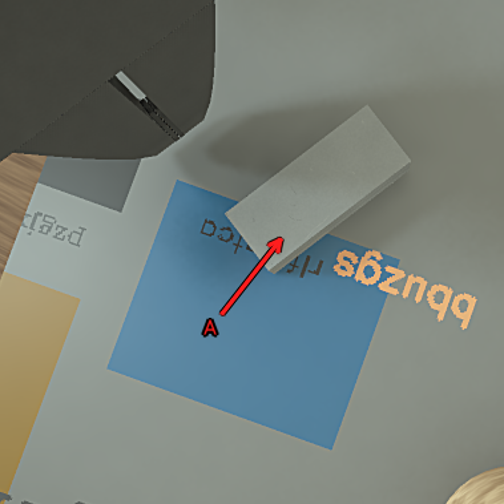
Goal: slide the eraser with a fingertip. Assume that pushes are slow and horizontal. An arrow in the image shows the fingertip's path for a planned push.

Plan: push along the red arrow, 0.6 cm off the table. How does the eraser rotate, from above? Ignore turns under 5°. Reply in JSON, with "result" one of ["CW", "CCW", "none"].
{"result": "none"}
